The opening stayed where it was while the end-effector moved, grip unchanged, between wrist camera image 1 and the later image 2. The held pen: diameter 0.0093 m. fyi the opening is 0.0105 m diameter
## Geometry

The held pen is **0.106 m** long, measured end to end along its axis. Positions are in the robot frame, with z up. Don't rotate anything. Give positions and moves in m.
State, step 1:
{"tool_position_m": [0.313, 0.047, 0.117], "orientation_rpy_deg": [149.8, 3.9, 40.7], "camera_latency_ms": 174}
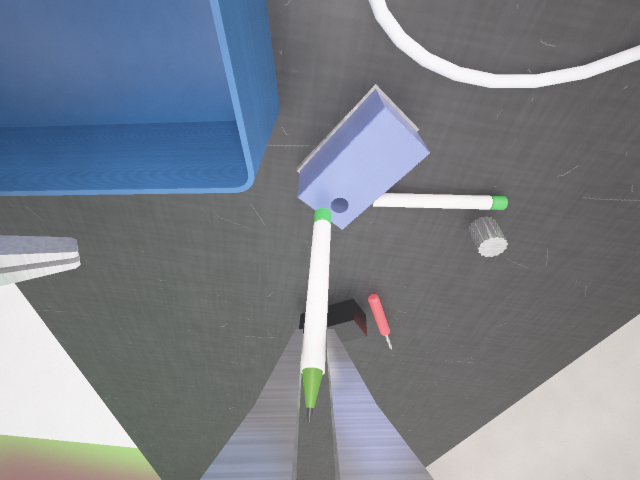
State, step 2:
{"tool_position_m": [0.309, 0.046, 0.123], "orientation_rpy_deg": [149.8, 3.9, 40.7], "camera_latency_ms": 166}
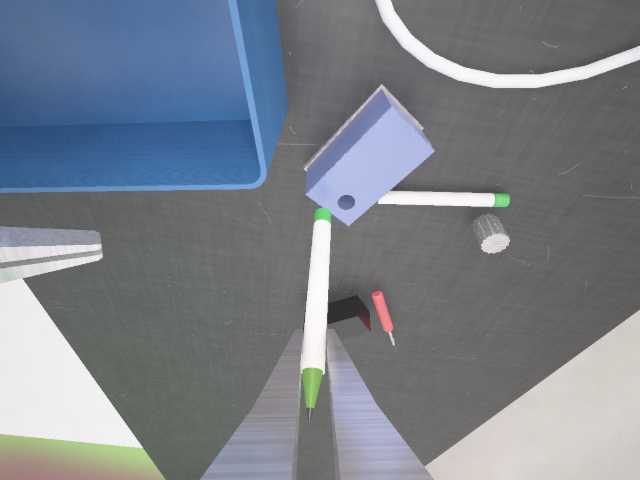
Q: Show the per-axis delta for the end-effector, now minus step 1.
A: [-0.004, -0.001, 0.006]
